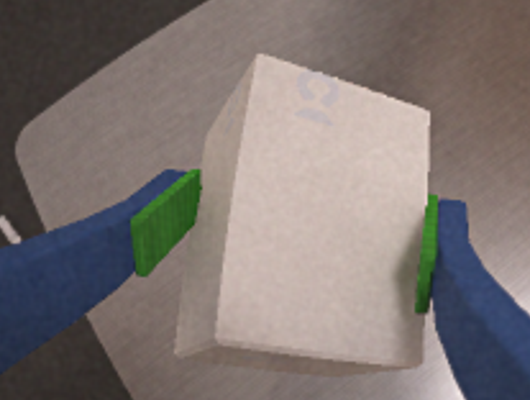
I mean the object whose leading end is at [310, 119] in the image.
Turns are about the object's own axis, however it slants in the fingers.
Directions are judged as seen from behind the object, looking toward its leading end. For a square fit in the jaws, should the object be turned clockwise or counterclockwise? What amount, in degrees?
counterclockwise, 31°
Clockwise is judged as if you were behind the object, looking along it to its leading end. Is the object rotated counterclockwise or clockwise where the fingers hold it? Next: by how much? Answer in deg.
clockwise, 31°
